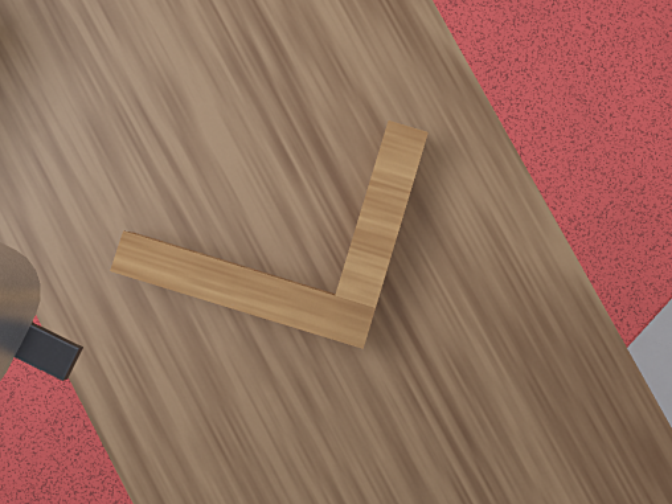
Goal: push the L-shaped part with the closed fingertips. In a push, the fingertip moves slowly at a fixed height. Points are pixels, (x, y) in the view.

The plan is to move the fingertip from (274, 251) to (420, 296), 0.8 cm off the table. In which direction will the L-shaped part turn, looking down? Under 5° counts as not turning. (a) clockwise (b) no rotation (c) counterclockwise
b
